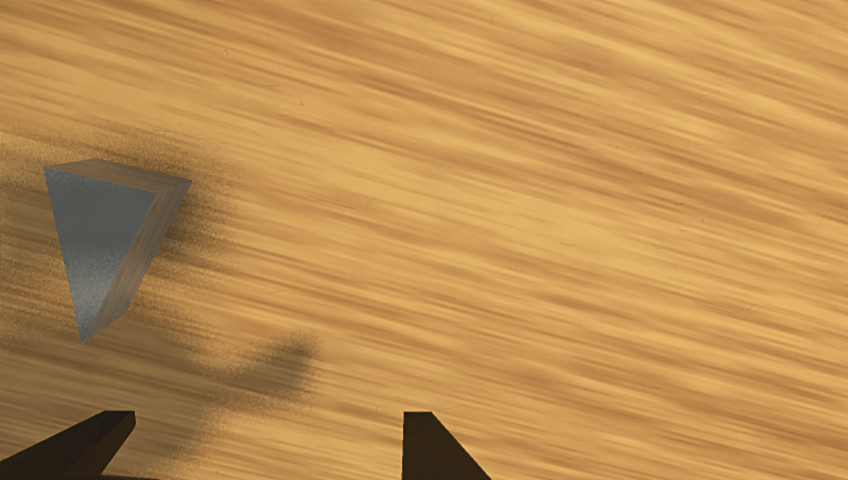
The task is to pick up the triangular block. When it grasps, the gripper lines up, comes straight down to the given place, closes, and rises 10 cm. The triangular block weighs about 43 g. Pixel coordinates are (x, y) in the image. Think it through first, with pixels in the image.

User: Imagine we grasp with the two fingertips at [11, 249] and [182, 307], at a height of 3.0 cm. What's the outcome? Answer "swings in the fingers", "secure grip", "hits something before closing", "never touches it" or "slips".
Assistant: Way in: clear.
The fingers overlap it by 0.4 cm from their tips.
Width at the pads: 1.7 cm
Once gripped, the pads press on it about 15° from head-on.
Weight: about 43 g
Center of mass: [117, 227], 1.8 cm horizontally from the middle of where it's gripped
The pads can hold that.
Answer: secure grip
